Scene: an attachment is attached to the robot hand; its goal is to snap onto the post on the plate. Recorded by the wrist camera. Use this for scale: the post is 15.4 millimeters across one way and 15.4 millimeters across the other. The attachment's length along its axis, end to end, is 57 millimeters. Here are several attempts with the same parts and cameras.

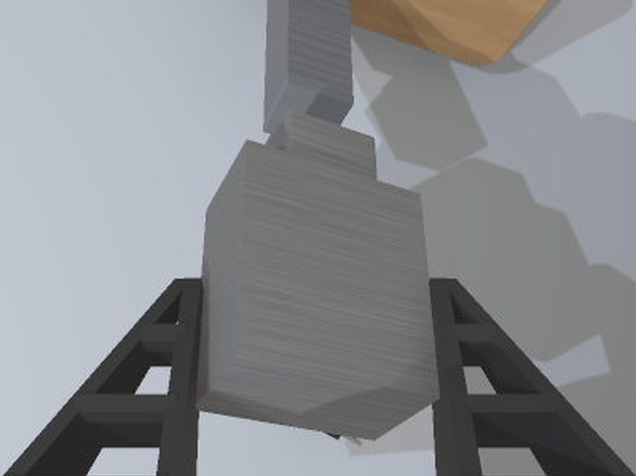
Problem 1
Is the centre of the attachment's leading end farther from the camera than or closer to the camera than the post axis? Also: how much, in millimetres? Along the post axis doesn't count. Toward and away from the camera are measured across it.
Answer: 2.0 mm closer
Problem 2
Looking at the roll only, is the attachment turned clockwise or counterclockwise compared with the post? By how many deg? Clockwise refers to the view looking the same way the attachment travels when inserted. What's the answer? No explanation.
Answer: 3.0 degrees clockwise
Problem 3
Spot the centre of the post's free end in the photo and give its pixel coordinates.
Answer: (307, 118)
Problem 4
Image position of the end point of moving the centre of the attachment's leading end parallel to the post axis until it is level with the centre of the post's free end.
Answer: (310, 111)

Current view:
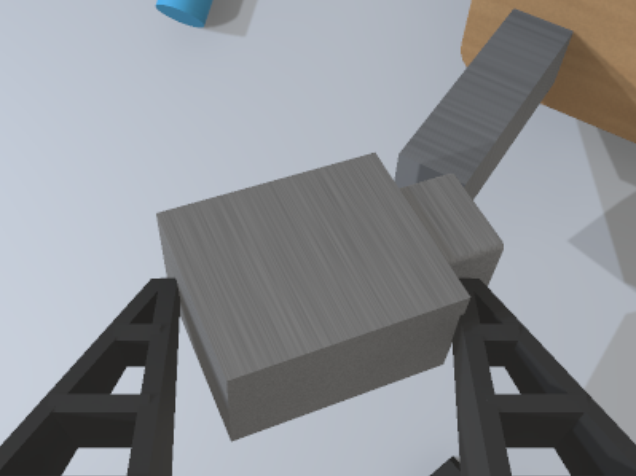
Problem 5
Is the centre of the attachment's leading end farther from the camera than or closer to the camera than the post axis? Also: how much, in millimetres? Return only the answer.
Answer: 6.0 mm closer
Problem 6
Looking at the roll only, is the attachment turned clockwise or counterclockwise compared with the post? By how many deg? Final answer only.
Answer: 0.0 degrees
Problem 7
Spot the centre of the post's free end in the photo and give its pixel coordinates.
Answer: (425, 194)
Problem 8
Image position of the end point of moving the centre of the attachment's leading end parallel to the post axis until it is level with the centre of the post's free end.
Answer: (485, 211)

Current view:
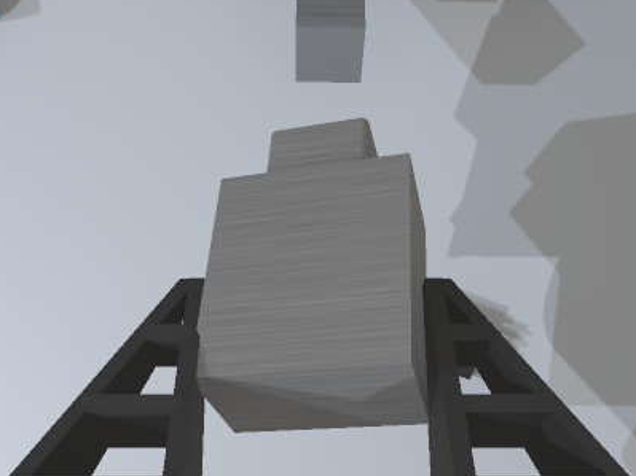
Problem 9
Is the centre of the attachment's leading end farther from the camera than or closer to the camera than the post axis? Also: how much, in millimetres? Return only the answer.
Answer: 2.7 mm farther
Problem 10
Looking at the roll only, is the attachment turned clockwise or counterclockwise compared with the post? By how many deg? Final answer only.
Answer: 15.4 degrees counterclockwise
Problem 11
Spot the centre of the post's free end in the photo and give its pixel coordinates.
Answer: (329, 56)
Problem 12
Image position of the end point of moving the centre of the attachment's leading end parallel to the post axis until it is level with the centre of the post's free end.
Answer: (330, 65)

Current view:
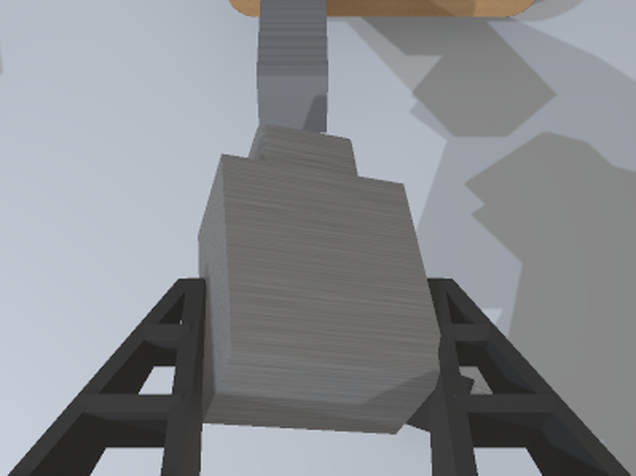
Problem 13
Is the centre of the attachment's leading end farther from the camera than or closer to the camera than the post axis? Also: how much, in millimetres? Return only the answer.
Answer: 4.3 mm farther
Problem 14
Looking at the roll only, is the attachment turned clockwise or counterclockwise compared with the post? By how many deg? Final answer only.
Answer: 17.2 degrees clockwise
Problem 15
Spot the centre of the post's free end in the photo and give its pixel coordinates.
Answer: (292, 105)
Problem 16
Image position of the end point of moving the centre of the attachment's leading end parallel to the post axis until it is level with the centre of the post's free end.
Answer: (293, 121)

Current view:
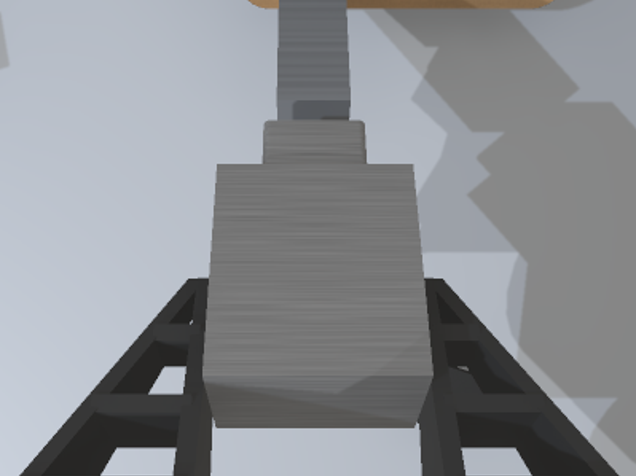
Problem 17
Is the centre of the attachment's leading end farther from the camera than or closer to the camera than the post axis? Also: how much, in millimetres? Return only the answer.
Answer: 0.0 mm
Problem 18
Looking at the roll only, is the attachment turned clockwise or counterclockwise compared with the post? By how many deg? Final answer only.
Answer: 0.0 degrees
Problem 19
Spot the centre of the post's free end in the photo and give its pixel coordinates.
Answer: (313, 126)
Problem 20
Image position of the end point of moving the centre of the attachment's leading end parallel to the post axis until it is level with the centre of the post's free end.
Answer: (313, 126)

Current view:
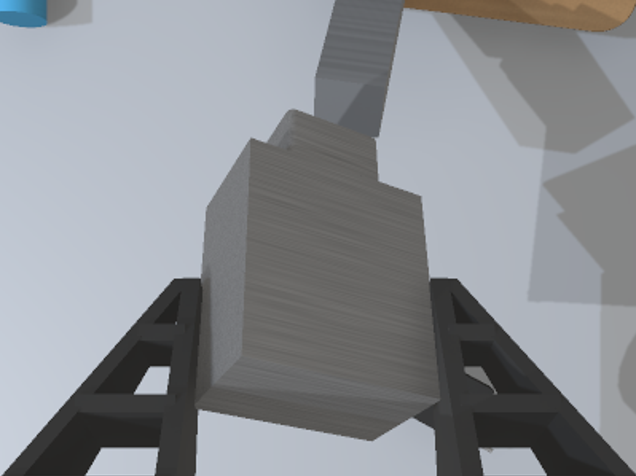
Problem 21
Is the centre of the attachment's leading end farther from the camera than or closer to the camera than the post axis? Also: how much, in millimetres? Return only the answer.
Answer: 2.1 mm closer
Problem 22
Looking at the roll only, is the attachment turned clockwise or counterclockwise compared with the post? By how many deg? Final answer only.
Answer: 26.6 degrees clockwise
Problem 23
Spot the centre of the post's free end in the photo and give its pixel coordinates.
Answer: (347, 108)
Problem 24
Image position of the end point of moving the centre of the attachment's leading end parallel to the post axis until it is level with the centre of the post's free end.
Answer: (326, 96)

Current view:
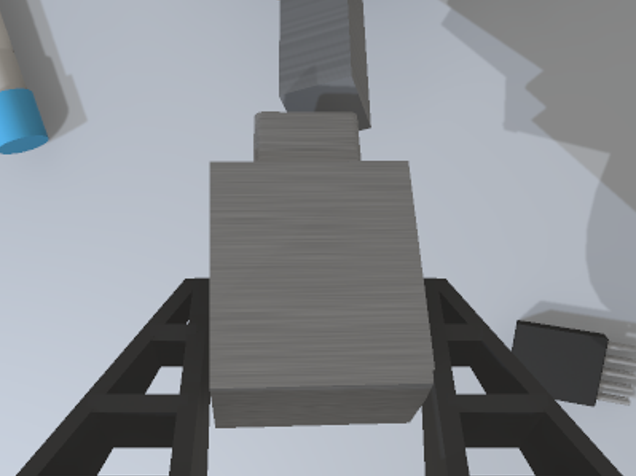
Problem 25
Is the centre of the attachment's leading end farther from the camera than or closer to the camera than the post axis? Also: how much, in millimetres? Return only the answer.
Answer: 2.3 mm farther
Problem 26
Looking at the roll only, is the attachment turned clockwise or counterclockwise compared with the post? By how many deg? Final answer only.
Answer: 22.7 degrees clockwise
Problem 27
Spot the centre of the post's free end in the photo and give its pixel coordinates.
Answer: (326, 112)
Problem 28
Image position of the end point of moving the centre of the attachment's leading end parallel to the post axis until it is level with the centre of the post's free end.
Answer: (302, 120)

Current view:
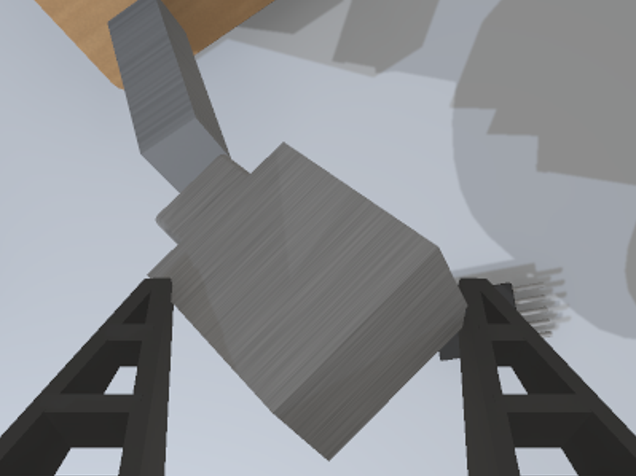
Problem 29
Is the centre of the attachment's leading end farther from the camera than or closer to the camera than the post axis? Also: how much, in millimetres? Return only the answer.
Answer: 0.1 mm closer
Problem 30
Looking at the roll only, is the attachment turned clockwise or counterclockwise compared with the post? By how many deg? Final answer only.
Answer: 2.7 degrees clockwise
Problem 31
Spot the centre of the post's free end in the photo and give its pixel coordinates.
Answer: (187, 157)
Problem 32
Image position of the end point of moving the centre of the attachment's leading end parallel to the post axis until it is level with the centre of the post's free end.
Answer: (193, 154)
